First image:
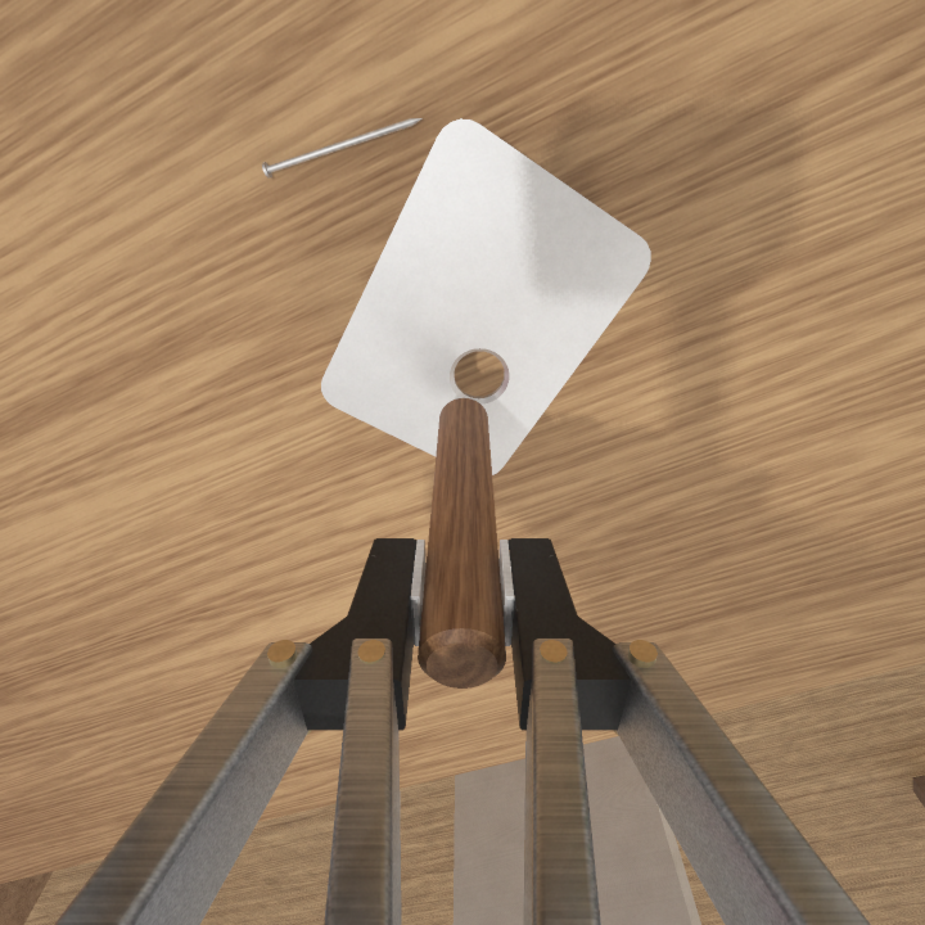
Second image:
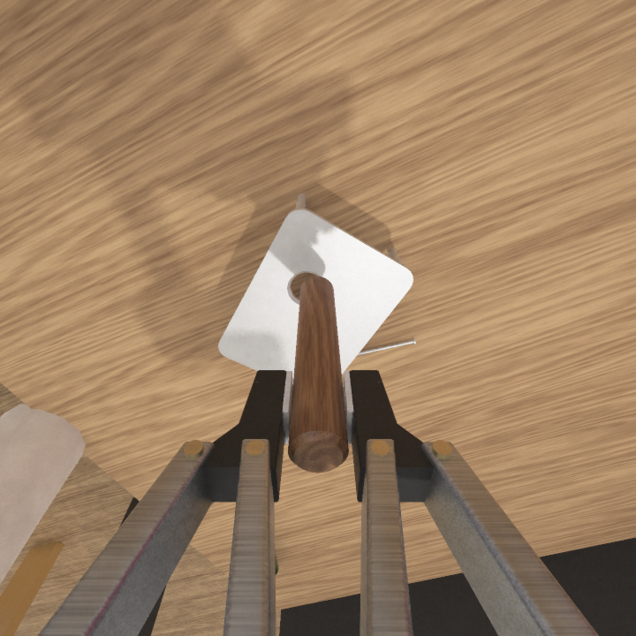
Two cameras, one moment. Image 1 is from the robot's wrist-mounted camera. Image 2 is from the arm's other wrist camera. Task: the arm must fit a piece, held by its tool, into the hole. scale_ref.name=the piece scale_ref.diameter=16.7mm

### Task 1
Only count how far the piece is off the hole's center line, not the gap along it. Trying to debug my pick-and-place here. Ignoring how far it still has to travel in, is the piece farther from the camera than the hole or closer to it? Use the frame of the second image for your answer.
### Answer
Closer
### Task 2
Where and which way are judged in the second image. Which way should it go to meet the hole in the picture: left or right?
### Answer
Left
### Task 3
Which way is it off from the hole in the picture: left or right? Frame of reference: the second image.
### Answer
Right
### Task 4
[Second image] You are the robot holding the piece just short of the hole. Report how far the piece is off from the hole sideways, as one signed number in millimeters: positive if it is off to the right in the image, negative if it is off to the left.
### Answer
+5.4 mm
